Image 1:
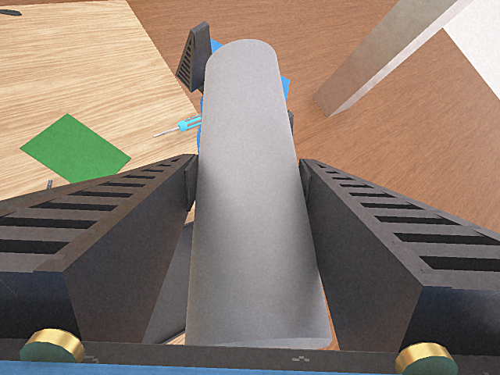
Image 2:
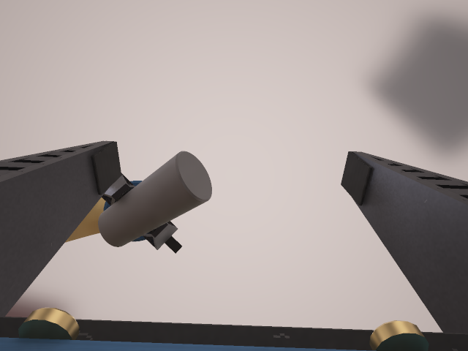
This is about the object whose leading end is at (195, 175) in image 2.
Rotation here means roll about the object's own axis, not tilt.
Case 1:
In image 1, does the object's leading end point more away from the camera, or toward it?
Away
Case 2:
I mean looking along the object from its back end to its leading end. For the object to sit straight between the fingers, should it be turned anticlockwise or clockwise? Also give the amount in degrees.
18 degrees clockwise
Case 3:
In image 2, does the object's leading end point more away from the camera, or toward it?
Toward
